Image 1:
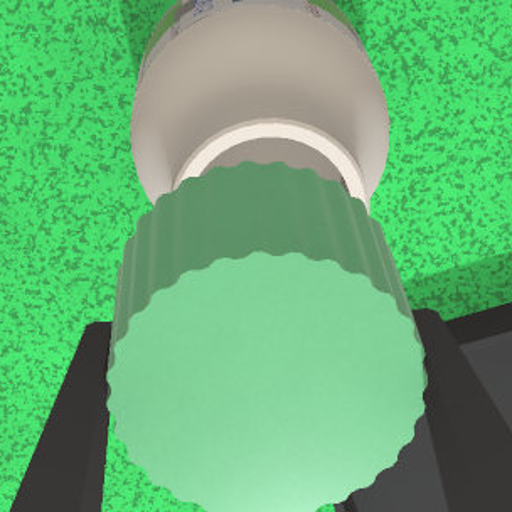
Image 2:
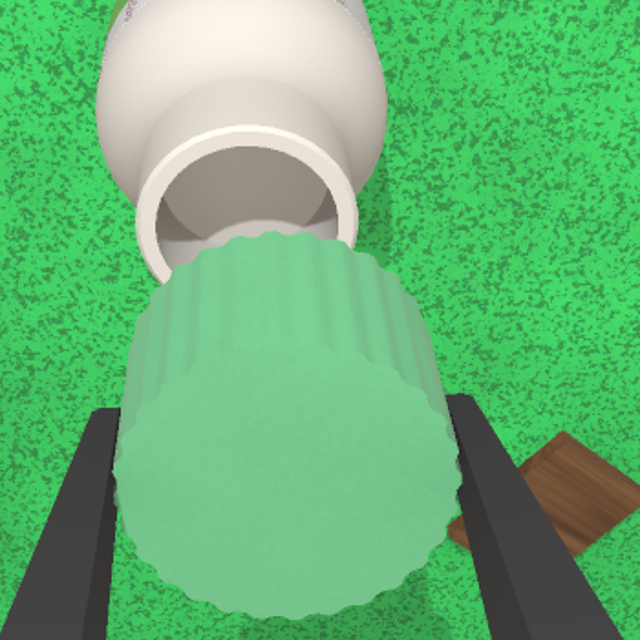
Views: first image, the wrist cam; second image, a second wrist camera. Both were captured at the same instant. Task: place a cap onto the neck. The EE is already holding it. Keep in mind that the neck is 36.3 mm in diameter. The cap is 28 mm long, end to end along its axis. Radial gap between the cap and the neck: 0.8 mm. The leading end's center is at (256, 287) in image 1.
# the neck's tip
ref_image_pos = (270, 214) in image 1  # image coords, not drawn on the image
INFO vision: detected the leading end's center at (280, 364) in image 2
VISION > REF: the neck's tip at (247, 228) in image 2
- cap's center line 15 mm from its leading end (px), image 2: (283, 428)
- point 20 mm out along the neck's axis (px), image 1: (276, 262)
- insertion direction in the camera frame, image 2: [-0.02, -0.53, 0.85]
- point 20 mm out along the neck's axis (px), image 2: (250, 296)
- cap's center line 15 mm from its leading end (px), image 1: (261, 340)
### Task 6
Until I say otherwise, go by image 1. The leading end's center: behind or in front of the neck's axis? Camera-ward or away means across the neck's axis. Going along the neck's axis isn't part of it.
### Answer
in front
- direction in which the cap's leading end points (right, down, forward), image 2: [-0.01, -0.48, 0.88]
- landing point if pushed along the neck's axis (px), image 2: (270, 241)
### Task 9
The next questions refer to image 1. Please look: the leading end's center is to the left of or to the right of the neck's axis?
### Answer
left
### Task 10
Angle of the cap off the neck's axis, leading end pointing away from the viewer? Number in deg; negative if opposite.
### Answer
-3
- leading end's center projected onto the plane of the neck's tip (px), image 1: (248, 201)
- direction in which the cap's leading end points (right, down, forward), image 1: [-0.03, -0.43, 0.90]
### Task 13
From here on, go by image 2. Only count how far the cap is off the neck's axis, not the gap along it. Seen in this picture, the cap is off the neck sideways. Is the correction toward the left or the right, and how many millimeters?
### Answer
Toward the left, 3.7 mm
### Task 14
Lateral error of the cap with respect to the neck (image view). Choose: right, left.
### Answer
Right
